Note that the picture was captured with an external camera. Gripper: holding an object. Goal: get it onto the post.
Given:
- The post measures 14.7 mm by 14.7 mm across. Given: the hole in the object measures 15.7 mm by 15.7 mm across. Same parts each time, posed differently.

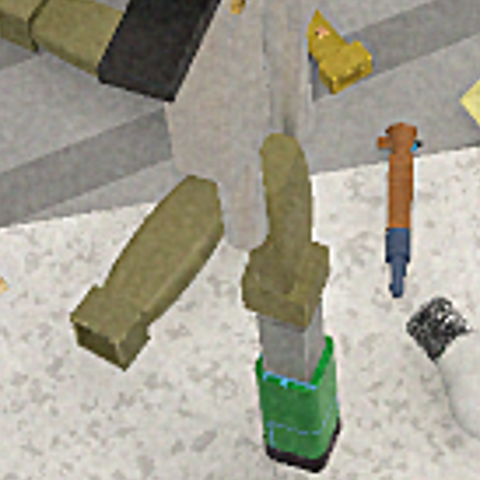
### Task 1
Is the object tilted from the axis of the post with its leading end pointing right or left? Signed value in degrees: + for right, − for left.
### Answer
0
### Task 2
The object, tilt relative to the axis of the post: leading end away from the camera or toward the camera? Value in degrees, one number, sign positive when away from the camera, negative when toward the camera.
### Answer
0
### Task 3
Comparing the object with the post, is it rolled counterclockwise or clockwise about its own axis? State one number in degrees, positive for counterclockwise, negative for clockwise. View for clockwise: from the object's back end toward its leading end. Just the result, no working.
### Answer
0
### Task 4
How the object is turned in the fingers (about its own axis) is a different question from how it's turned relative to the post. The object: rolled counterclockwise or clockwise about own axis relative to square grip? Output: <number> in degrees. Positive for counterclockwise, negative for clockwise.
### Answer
0
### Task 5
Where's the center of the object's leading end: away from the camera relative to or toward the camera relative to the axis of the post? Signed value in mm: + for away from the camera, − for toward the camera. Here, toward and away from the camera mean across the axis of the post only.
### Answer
0.0
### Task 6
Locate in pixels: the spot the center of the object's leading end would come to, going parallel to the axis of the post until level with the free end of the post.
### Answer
(288, 305)

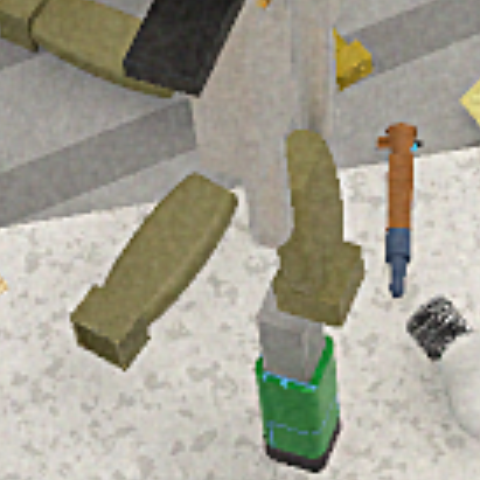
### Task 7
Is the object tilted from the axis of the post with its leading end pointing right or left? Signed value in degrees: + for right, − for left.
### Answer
3
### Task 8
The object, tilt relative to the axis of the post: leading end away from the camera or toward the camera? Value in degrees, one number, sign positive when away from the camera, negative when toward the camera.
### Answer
-1
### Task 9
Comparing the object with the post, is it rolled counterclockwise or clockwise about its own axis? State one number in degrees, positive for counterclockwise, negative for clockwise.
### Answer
-1
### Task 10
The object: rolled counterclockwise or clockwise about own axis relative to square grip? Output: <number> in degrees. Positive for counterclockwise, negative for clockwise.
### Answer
-1
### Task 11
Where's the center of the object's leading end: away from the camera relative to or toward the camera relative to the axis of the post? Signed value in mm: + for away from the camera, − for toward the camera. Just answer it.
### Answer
-4.2
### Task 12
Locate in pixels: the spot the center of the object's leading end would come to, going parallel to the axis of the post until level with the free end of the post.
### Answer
(323, 314)

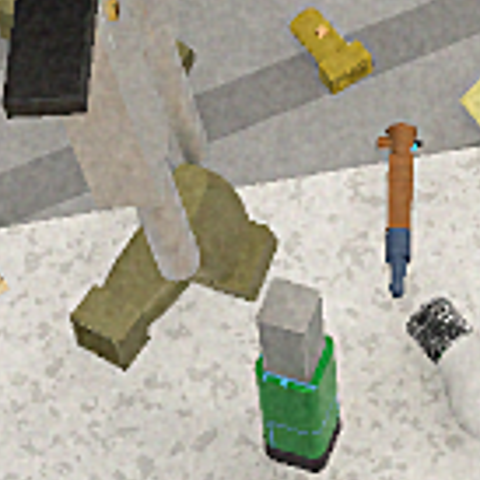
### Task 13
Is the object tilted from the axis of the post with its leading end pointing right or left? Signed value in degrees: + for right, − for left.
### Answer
9
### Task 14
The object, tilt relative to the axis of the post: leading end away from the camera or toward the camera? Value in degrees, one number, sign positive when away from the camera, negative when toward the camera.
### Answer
15
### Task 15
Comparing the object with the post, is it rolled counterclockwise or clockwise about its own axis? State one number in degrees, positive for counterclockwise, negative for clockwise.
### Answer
-3
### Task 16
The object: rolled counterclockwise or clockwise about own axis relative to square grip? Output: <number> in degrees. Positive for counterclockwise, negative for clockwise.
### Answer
-22
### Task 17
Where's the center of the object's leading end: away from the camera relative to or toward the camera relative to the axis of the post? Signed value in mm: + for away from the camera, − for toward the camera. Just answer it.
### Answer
8.8
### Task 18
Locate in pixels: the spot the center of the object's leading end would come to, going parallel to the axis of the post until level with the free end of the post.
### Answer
(239, 283)

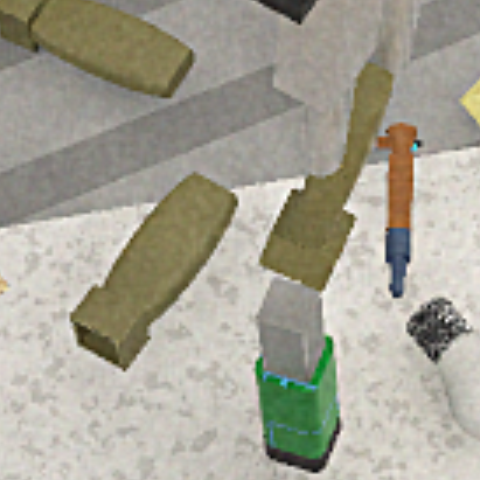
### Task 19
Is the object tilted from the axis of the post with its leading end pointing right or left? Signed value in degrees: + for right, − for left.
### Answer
-19
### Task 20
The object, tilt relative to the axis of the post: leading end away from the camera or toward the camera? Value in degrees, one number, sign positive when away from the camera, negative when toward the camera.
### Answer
-11
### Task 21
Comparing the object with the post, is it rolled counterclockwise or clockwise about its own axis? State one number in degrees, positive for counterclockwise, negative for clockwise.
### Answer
0
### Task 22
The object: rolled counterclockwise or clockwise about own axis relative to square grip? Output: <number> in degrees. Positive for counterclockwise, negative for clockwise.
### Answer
9
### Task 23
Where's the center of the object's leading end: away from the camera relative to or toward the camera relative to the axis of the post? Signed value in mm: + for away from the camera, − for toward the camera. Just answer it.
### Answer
3.4
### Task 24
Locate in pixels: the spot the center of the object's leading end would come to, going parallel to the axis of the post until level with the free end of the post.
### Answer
(304, 292)

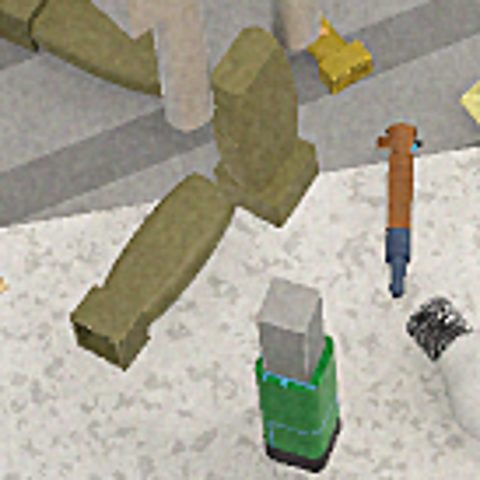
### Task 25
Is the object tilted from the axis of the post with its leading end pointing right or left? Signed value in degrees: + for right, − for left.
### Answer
2
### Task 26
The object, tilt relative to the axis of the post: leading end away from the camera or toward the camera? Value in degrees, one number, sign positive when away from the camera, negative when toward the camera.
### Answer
6
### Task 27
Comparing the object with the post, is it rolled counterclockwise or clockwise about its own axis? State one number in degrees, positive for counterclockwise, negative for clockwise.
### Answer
-12
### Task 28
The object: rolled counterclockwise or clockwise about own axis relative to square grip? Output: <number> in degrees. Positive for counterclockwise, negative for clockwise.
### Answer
16
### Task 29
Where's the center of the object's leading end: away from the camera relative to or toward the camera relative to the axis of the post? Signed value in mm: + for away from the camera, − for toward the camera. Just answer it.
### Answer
-0.2
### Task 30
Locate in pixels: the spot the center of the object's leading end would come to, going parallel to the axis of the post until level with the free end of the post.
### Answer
(283, 306)

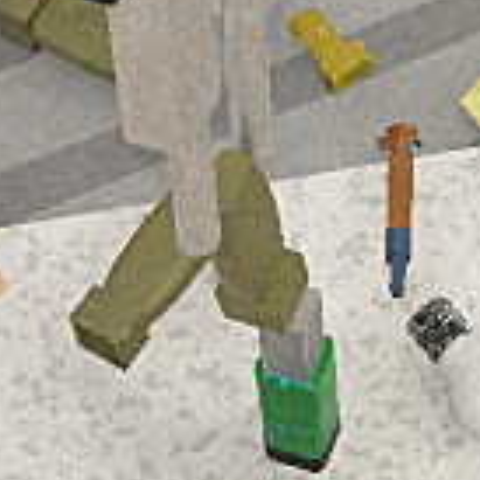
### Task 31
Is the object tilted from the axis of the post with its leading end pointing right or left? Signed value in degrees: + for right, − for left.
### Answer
6
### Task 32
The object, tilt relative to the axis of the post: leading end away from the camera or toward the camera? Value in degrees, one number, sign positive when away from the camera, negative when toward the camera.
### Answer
2
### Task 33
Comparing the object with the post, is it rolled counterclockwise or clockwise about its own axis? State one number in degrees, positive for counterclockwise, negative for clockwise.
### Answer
-2
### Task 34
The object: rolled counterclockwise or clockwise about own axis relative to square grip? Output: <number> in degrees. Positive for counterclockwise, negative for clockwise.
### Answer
-1
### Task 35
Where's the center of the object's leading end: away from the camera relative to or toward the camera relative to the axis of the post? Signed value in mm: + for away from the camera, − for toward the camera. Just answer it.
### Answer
-0.2
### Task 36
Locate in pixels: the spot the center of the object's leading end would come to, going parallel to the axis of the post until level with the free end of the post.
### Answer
(268, 308)

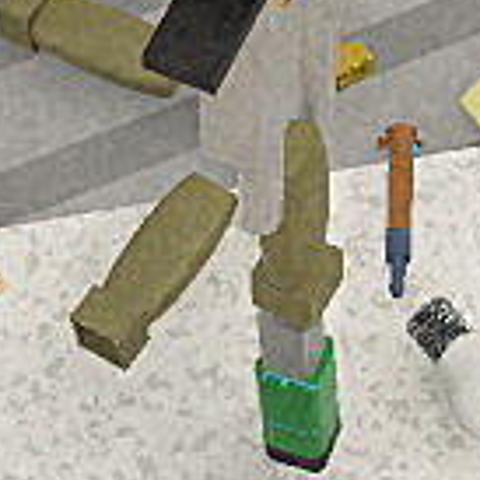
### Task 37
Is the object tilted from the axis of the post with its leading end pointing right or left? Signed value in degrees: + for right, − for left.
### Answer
-2
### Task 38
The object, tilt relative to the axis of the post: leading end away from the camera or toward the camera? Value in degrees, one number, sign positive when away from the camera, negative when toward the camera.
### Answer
-4
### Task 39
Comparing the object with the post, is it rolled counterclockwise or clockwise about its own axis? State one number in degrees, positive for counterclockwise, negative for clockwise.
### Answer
-6
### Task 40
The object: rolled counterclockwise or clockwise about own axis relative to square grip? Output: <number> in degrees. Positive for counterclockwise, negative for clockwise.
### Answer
-3
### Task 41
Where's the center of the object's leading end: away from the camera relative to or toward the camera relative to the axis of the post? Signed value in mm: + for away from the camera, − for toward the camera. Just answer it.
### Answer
-1.3
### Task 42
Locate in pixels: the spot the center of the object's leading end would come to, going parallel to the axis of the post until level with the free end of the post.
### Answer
(299, 308)

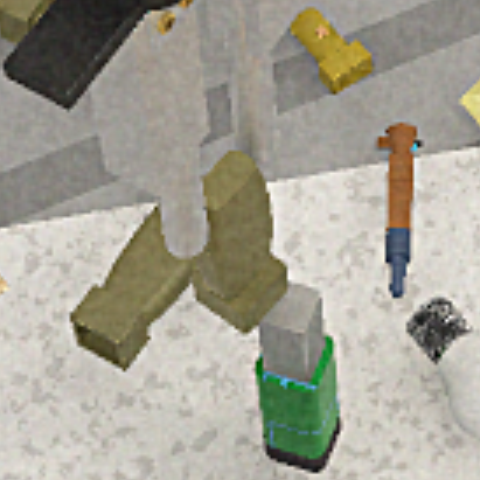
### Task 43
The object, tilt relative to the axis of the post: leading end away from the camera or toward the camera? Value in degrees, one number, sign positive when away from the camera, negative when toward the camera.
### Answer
3
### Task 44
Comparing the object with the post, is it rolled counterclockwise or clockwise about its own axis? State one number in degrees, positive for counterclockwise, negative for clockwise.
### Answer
-19
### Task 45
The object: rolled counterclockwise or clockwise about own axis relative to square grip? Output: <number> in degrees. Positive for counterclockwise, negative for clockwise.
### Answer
-7
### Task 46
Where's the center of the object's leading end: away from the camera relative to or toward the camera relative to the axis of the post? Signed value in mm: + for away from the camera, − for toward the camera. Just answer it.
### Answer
5.3
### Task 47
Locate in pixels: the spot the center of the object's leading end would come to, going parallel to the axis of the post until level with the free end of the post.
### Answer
(242, 294)
